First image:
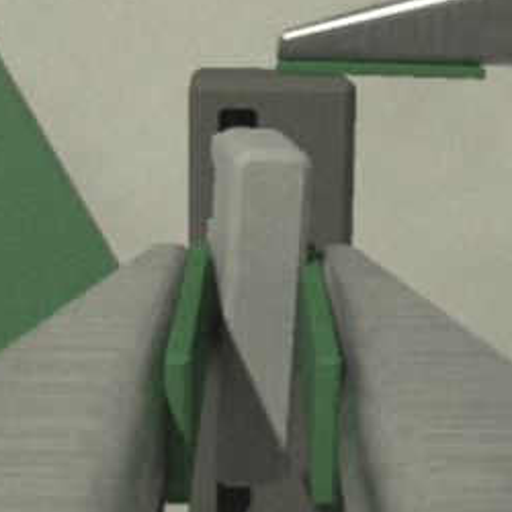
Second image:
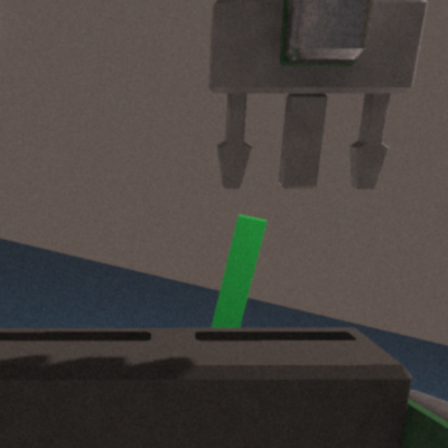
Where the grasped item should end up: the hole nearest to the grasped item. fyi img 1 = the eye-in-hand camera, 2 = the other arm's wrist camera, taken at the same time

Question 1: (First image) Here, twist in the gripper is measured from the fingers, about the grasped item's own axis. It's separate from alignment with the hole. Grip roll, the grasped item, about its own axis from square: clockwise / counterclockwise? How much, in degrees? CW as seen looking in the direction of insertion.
Clockwise, 3°

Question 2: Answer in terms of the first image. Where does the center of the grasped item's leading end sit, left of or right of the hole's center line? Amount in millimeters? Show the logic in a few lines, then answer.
Leading end at [225, 242], hole at [237, 210]
Gap along the axis ≈ 29.7 mm
Pushed straight in, it lands at [223, 192]
Its miss has a component of 13.5 px left
Scale that way ≈ 6.29 px/mm
Offset = 13.5 / 6.29 = 2.1 mm
Final answer: Left, 2.1 mm

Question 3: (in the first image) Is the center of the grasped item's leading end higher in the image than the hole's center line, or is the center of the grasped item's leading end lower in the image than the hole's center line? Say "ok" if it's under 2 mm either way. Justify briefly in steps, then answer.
Leading end at [225, 242], hole at [237, 210]
Gap along the axis ≈ 29.7 mm
Pushed straight in, it lands at [223, 192]
Its miss has a component of 17.4 px up in the image
Scale that way ≈ 6.13 px/mm
Offset = 17.4 / 6.13 = 2.8 mm
Final answer: Higher

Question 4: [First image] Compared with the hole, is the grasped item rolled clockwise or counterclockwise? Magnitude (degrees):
Clockwise, 3°
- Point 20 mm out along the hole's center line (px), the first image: [240, 243]
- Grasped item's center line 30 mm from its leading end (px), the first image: [261, 321]
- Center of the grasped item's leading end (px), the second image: [296, 186]
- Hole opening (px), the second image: [273, 335]
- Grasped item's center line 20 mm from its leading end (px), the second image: [309, 72]
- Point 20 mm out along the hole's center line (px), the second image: [281, 238]
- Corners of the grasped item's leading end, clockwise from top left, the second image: [222, 184], [366, 185], [375, 189], [224, 188]
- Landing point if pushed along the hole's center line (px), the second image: [284, 332]

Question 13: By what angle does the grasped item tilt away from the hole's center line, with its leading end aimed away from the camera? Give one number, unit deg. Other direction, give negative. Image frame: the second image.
6

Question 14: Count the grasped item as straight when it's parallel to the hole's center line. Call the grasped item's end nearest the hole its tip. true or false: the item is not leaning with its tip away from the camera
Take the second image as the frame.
false
